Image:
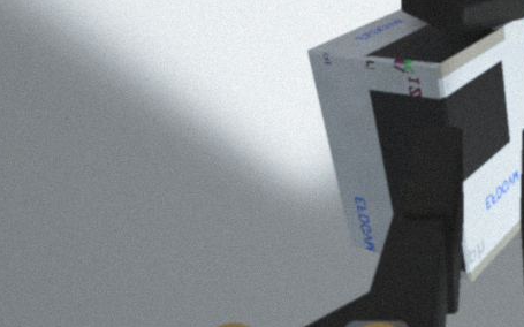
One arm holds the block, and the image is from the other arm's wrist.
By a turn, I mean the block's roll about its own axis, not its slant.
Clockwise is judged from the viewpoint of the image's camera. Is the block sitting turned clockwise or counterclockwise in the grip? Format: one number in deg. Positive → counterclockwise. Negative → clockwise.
11
